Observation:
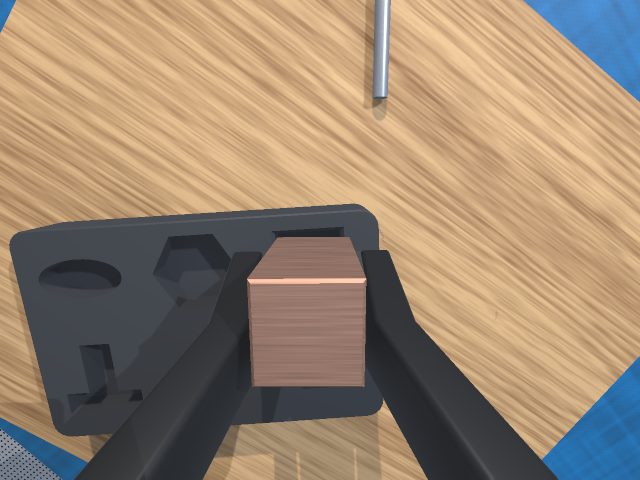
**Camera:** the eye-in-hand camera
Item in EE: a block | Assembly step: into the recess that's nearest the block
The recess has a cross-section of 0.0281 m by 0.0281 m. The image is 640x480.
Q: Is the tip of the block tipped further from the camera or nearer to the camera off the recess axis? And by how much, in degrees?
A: 1° further
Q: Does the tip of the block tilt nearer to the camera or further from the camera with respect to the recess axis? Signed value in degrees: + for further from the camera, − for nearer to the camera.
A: +1
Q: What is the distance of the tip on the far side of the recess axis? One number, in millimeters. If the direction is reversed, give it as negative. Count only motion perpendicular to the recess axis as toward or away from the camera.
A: -1.0
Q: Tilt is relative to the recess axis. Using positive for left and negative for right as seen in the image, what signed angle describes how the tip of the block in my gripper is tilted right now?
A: -2°
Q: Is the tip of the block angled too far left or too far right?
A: Too far right
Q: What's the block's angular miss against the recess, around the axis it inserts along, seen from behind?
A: 3 degrees clockwise
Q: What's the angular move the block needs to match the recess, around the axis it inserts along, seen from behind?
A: 3 degrees counterclockwise
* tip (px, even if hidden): (313, 271)
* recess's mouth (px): (309, 264)
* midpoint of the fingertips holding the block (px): (311, 277)
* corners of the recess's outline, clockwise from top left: (274, 234), (340, 229), (343, 292), (280, 297)
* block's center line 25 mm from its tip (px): (311, 291)
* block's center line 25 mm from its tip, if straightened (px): (314, 293)
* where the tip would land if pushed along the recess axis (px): (313, 261)
